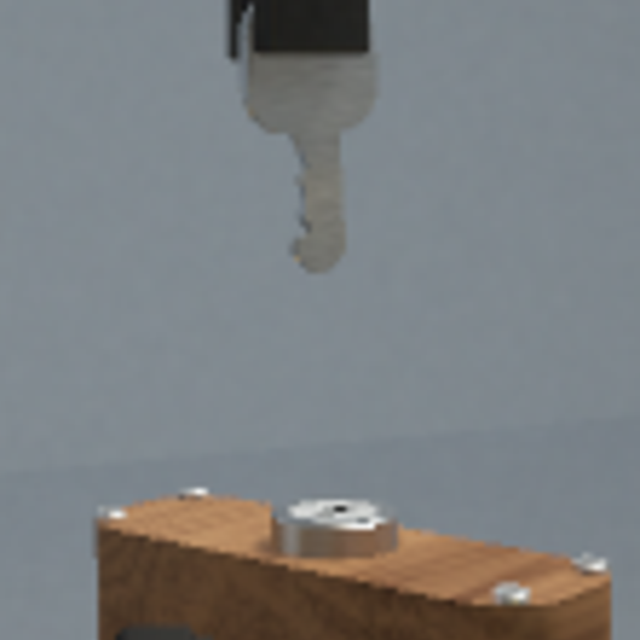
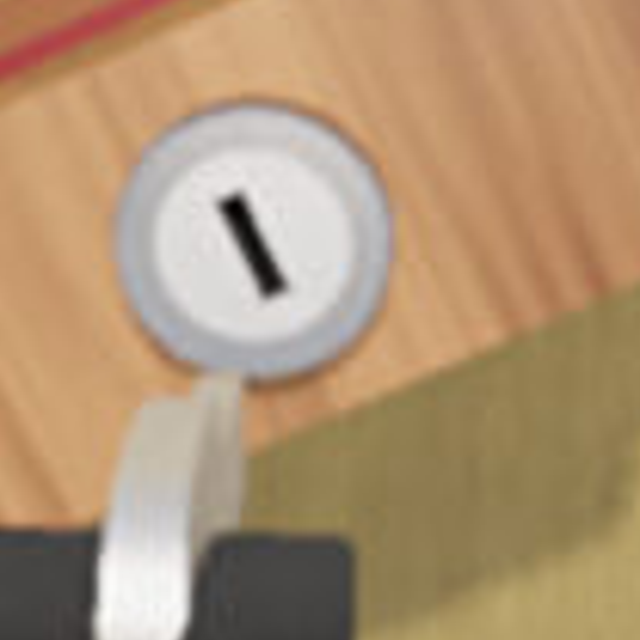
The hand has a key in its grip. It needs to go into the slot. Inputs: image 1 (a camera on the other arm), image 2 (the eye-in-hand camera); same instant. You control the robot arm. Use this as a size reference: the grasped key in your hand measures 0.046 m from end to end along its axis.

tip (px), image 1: [319, 271]
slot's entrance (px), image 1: [334, 510]
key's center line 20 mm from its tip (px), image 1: [313, 151]
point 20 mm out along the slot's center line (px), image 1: [332, 393]
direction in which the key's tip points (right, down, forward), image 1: [0.06, 0.99, 0.09]
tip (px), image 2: [224, 428]
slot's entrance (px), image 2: [252, 246]
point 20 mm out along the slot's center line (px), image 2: [232, 308]
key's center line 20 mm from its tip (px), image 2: [195, 545]
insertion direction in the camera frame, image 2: [0.00, -0.29, 0.96]
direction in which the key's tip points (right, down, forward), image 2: [0.00, -0.33, 0.95]
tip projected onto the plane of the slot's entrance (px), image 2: [267, 278]
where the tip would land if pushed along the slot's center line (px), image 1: [323, 513]

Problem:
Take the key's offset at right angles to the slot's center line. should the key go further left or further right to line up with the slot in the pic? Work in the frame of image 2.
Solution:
further left

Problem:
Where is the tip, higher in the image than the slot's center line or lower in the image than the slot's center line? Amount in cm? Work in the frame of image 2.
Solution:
0.26 cm lower

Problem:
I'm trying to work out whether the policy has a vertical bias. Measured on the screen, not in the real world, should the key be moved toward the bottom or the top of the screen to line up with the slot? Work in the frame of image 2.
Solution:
Top

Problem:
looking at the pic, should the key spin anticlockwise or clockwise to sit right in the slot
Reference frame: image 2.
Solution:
anticlockwise

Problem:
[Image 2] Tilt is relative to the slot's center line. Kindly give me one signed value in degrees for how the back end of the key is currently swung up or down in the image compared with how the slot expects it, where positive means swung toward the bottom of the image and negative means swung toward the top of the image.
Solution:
+2.3°

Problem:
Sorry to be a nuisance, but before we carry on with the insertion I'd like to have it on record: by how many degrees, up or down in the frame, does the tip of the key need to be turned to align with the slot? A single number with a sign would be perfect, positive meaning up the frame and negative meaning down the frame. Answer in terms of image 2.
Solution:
-2.3°
